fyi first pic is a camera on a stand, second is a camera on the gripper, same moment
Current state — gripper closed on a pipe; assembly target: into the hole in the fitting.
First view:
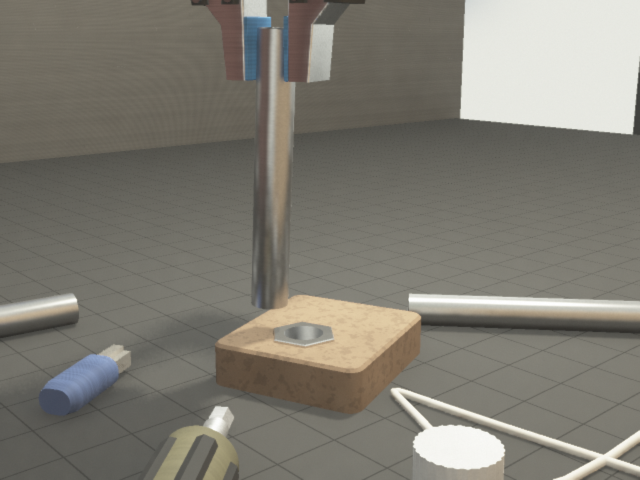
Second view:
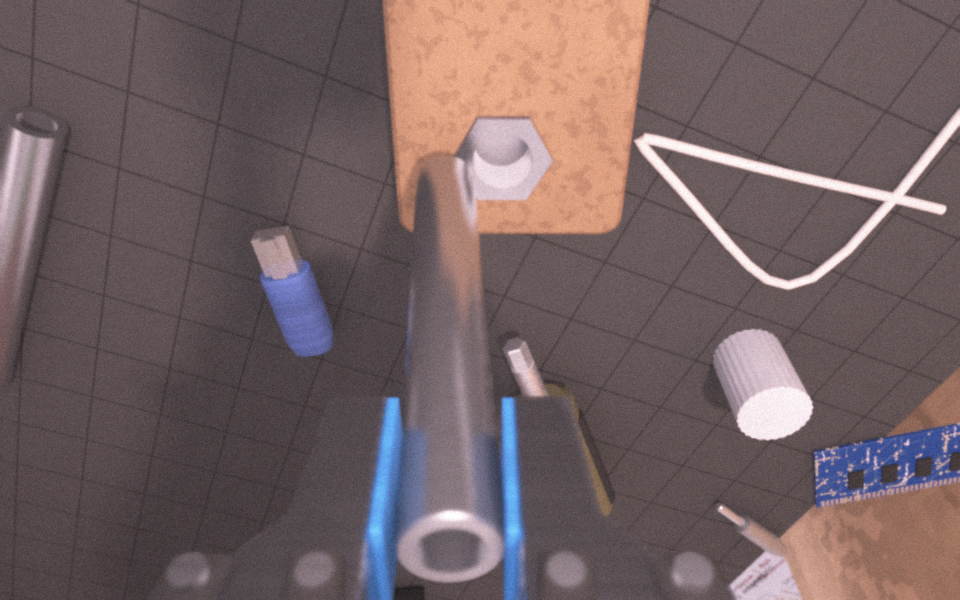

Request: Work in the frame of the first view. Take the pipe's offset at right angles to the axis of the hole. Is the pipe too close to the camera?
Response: No.
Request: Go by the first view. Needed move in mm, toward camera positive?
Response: 7 mm
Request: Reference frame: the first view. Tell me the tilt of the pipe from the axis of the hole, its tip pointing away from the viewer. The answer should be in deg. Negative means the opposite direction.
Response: 1
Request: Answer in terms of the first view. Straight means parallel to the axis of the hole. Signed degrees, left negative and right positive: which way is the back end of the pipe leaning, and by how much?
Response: +2°
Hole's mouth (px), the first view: (303, 332)
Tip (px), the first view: (269, 303)
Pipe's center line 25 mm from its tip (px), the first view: (271, 248)
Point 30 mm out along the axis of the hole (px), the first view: (303, 266)
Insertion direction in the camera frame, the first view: [0.00, 0.97, 0.24]
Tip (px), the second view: (445, 182)
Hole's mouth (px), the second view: (502, 161)
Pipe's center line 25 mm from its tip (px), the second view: (445, 227)
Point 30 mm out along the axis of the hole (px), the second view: (505, 210)
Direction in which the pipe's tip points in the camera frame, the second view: [-0.05, -0.58, 0.81]
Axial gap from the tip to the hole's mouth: 12 mm
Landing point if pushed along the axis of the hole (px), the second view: (446, 164)
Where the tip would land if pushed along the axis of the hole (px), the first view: (269, 327)
